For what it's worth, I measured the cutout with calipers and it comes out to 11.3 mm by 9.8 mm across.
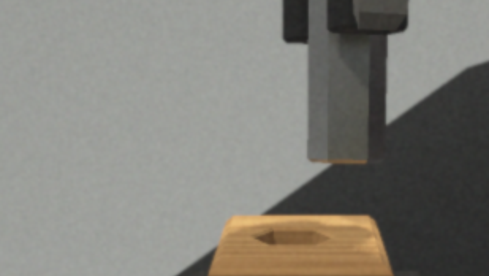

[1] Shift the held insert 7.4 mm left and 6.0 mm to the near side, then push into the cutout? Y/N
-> No. Tilt the held insert's back end 7 degrees to the near side, pivoting on its leading end. Then make that move, and slide it straight in.
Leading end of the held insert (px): (346, 162)
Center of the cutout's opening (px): (292, 236)
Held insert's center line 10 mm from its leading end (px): (347, 90)
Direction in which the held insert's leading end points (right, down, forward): [-0.01, 0.98, 0.18]
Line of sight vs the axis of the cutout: 76 degrees
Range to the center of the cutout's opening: 13.3 cm
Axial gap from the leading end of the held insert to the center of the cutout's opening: 9.3 mm
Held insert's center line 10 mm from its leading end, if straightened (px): (347, 90)
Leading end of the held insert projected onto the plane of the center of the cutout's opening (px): (345, 226)
